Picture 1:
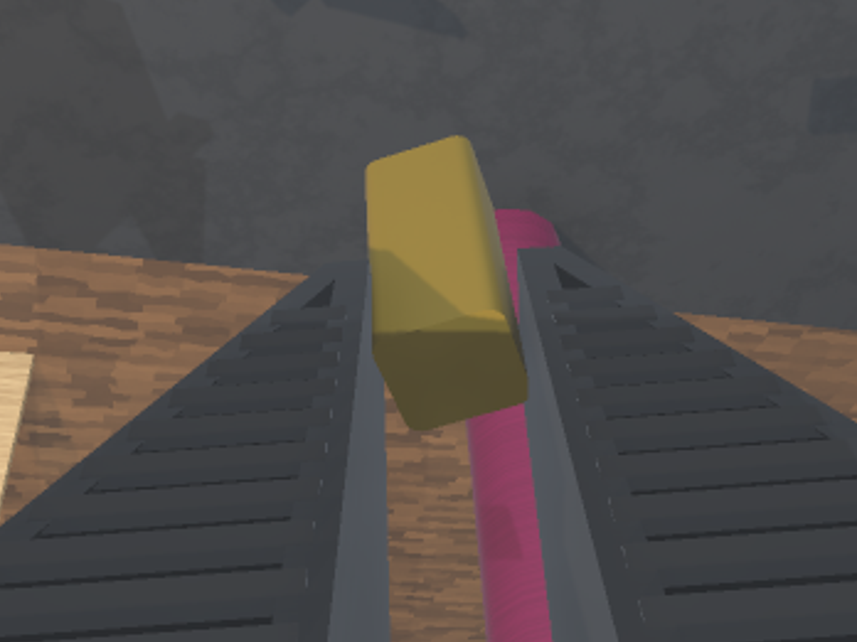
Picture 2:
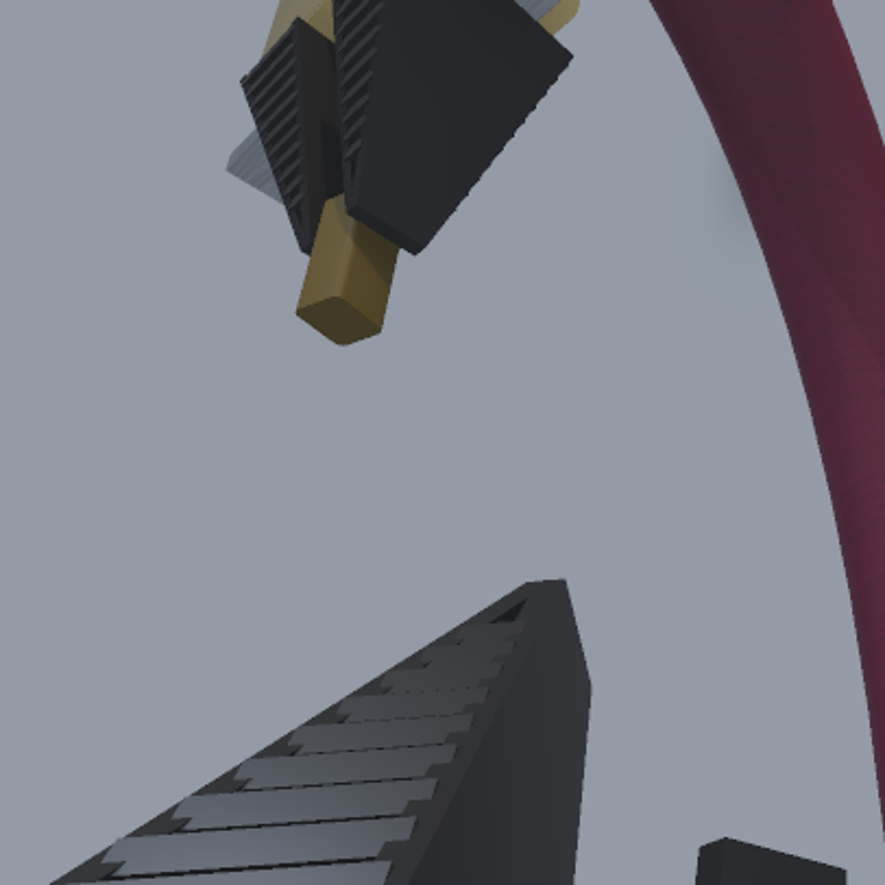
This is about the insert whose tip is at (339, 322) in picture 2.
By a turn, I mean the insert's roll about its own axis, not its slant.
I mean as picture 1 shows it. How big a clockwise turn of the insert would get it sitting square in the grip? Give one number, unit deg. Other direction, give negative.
14.2
